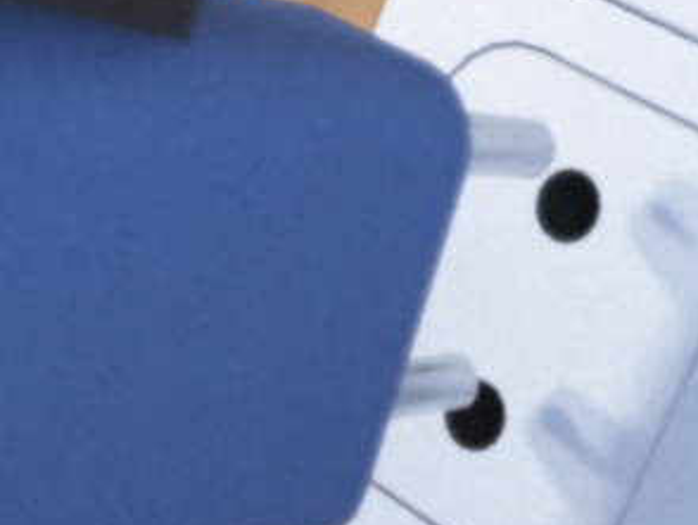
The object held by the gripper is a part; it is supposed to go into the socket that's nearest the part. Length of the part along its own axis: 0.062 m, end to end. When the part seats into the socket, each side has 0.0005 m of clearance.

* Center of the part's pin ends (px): (496, 267)
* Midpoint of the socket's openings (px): (520, 312)
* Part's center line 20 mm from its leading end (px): (295, 274)
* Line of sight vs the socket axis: 32.8°
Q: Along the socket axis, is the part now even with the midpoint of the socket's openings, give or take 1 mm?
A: No
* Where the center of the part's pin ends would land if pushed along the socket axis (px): (548, 273)
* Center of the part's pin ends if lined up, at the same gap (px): (467, 308)
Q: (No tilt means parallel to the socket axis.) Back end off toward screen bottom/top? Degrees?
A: Toward screen bottom, 5.2°
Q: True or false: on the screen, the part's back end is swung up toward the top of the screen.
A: False
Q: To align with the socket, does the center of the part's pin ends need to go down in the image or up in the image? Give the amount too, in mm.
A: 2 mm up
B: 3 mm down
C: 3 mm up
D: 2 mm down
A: B
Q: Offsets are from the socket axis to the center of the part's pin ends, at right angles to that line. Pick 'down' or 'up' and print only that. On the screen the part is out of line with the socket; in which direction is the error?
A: up
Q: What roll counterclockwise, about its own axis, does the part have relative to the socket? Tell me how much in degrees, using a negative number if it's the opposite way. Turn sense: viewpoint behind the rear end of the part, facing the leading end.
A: 2.1
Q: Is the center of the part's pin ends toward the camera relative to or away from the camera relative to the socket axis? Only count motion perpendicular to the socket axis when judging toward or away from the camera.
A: Toward
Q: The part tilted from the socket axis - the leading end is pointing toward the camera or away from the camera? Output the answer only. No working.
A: Toward
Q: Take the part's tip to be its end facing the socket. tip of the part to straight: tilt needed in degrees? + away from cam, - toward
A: +4.1°
